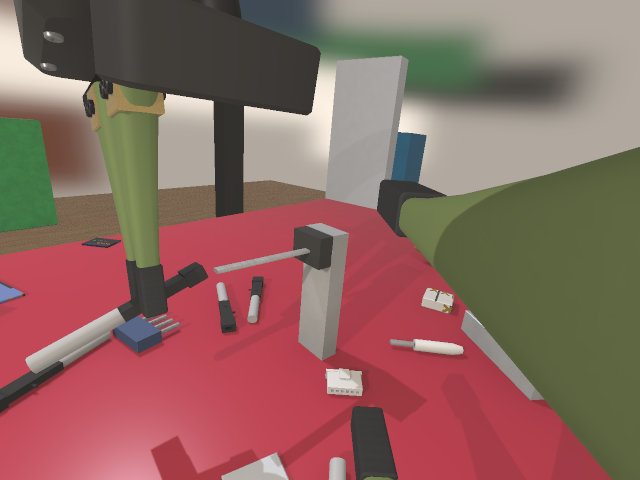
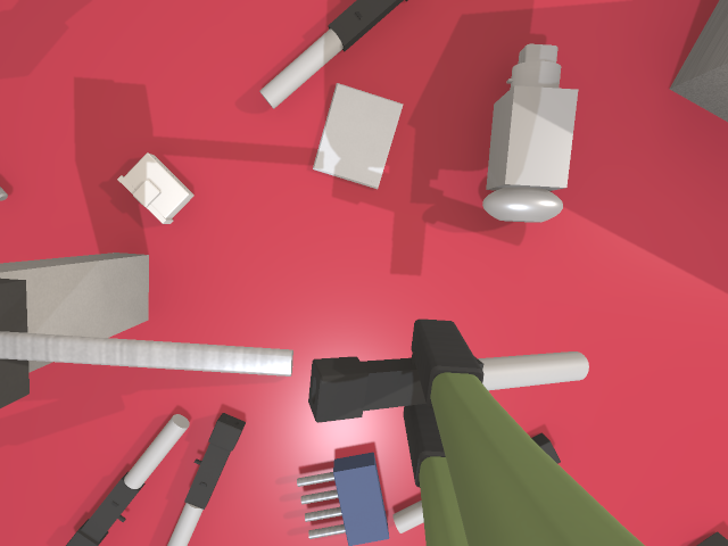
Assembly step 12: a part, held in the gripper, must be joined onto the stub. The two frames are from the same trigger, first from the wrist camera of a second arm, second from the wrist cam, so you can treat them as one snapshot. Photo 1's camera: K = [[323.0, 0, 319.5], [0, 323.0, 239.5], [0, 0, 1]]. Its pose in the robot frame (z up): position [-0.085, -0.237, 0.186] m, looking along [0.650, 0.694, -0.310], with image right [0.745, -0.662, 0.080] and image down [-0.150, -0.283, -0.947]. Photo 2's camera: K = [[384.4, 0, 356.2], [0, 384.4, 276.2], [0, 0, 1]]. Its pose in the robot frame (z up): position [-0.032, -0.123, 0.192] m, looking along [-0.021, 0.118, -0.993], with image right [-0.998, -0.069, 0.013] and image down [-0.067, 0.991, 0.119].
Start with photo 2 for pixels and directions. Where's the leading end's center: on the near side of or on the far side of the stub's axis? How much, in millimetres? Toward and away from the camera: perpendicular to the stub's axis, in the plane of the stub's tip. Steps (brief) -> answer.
Photo 2: leading end at [314, 390], stub at [292, 363]
Photo 1: leading end at [202, 269], stub at [215, 270]
Let g be the gap along the axis, d the offset away from photo 2's camera, and s the offset downward in photo 2
s ≈ 5.0 mm
In photo 2 it looks 4.9 mm out along the axis: 0.99 g + 0.13 d = 4.9
In photo 1 it looks -2.1 mm across the axis (down is positive): 0.67 d - 0.74 s = -2.1
Solving: g = 4.6 mm, d = 2.4 mm
So: Far side, 2.4 mm
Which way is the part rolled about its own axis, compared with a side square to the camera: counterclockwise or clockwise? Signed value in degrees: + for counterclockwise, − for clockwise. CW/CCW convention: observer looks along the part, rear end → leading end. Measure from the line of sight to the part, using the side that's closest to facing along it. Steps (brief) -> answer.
Across its leading end, its midline runs from [311, 412] to [316, 367]
Square to the camera, that would run from [315, 418] to [312, 363]
So it's rolled about 34° counterclockwise
So: 34
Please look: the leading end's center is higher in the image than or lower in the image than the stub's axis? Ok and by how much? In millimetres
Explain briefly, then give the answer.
Leading end at [314, 390], stub at [292, 363]
Gap along the axis ≈ 4.6 mm
Pushed straight on, it lands at [290, 389]
Its miss has a component of 26.0 px toward the bottom of the picture
Scale that way ≈ 5.21 px/mm
Offset = 26.0 / 5.21 = 5.0 mm
So: Lower, 5.0 mm
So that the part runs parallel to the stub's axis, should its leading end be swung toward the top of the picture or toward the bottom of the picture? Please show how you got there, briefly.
Leading end at [314, 390]
50 mm back along its center line: [511, 371]
If it were straight, that would be at [560, 405]
The difference has a component of 31.3 px toward the top of the picture
At about 4.63 px/mm, that's 31.3 / 4.63 = 6.8 mm
Its rear end leans asin(6.8 / 50) = 8° that way, so its leading end points toward the bottom of the picture
So: Up
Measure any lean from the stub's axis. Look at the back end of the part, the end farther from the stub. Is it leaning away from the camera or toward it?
Away
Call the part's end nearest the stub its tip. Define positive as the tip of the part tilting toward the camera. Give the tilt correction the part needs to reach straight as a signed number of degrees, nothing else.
-18
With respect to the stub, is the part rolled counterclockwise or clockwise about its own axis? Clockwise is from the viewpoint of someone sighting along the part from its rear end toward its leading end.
Counterclockwise
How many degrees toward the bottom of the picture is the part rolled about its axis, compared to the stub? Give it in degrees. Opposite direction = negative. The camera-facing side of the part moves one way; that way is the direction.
10
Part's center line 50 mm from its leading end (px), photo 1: [93, 330]
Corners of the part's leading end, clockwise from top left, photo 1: [195, 261], [202, 265], [209, 277], [201, 273]
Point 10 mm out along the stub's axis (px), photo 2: [342, 366]
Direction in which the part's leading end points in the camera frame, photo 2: [-0.93, -0.01, -0.36]
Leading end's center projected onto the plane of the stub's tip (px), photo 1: [211, 267]
